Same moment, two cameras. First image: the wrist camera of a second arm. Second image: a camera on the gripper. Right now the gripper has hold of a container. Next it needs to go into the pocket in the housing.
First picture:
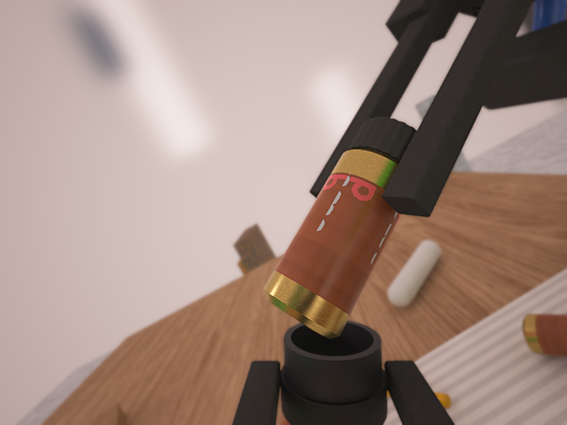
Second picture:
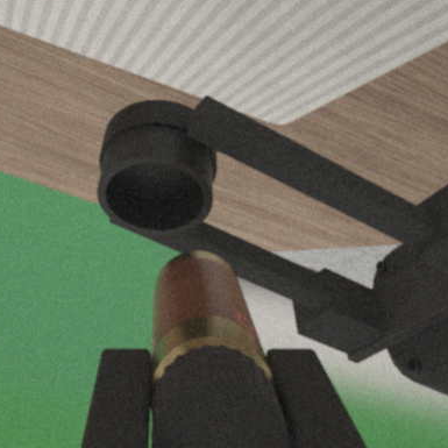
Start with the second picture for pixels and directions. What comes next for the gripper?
Tilt the container's rear end 2.3 deg left and 35.2 deg to the far side, pivoting on its leading end. Shift the container 0.0143 m left and 0.0222 m to the near side. Then push it straight in.
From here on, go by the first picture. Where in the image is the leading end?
[297, 317]
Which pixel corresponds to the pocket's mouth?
[331, 336]
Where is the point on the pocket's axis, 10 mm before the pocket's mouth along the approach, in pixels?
[330, 309]
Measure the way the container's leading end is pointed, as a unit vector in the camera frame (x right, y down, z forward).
[-0.51, 0.83, -0.24]
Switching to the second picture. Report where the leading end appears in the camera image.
[196, 290]
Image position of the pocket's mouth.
[154, 198]
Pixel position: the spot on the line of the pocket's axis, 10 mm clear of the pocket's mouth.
[151, 225]
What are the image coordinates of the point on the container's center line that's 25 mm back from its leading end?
[202, 331]
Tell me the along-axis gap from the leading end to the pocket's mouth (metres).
0.0157
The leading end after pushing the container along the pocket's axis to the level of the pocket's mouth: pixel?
[197, 247]
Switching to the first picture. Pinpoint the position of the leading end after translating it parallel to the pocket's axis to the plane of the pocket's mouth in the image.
[298, 370]
